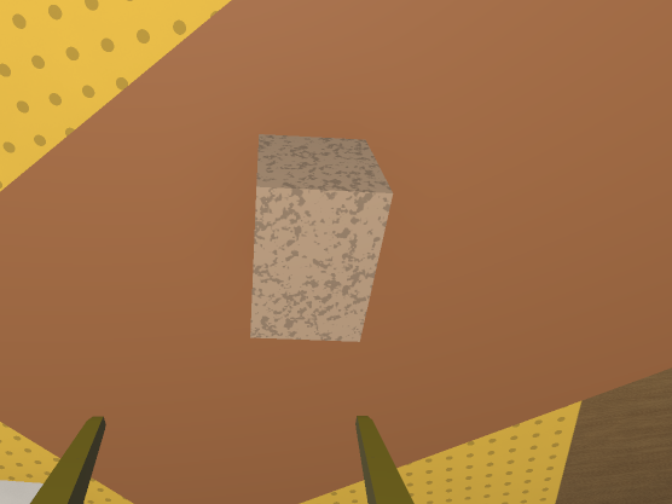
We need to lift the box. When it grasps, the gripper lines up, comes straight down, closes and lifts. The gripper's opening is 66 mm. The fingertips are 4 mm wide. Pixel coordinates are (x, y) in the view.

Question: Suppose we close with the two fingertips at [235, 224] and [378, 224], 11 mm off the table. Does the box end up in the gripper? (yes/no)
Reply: yes
